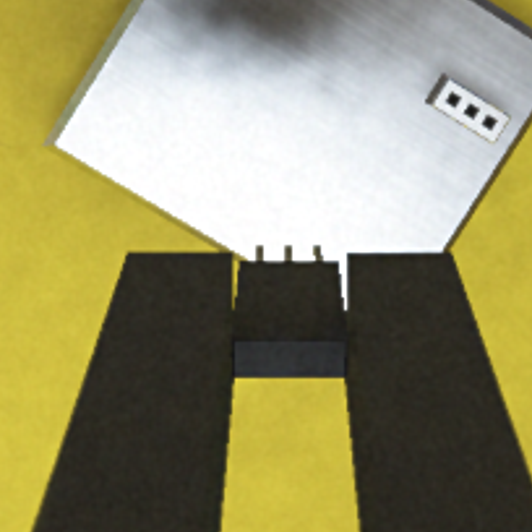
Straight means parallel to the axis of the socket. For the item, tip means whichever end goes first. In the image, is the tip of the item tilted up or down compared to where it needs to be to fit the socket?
up

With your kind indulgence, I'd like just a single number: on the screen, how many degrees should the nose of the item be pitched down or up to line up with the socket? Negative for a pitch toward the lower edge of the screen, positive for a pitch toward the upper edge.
-7.8°

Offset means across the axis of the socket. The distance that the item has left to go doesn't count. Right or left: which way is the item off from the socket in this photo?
It's off to the left.

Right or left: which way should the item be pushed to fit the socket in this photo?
It should be pushed to the right.

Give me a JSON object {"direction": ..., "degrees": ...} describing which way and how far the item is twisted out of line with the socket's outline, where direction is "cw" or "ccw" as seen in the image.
{"direction": "ccw", "degrees": 32.4}

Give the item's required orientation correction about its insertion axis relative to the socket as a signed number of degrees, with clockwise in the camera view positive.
32.4°

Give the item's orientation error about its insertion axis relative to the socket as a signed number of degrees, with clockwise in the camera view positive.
-32.4°

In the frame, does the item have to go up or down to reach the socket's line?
It has to go up in the frame.

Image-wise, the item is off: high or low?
Low

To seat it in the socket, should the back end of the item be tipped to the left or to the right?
right
